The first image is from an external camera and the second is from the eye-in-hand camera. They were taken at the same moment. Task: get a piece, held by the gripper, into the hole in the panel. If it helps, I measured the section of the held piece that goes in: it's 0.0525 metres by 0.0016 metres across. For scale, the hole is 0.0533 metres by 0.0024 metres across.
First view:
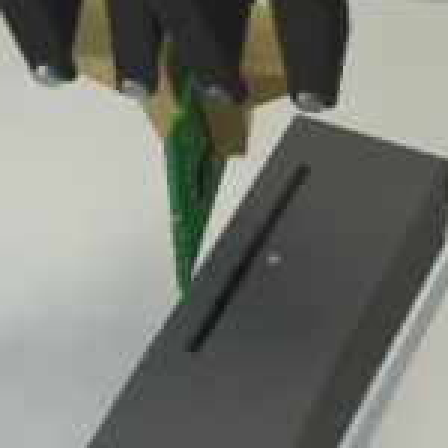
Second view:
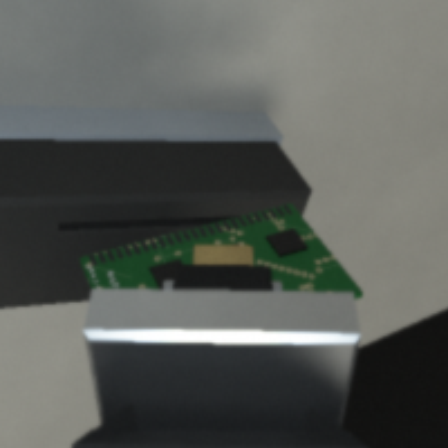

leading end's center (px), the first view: [213, 192]
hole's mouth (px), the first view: [252, 253]
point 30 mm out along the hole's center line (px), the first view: [250, 137]
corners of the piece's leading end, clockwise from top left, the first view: [237, 104], [245, 105], [187, 289], [179, 288]
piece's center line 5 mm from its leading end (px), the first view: [212, 172]
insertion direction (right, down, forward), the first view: [0.01, 0.60, 0.80]
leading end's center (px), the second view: [190, 231]
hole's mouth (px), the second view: [166, 223]
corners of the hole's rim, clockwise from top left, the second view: [60, 224], [261, 216], [258, 223], [60, 232]
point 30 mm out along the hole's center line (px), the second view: [206, 307]
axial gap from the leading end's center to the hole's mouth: 12.8 mm
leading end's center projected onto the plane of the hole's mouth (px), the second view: [173, 198]
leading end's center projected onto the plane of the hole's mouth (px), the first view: [215, 240]
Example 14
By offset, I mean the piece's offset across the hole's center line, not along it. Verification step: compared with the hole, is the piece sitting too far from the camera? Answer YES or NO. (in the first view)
YES
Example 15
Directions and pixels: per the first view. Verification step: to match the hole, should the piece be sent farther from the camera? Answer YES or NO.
NO
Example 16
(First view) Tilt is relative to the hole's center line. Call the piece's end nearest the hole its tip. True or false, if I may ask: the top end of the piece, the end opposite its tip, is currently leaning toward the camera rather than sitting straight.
False
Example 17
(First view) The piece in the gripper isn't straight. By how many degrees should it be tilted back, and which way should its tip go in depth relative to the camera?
3°, tip away from the camera
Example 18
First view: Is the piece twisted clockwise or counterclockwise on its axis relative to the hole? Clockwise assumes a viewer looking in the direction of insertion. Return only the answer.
counterclockwise
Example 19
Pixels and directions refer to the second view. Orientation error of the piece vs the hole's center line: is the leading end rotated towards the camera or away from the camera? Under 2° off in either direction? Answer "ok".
ok
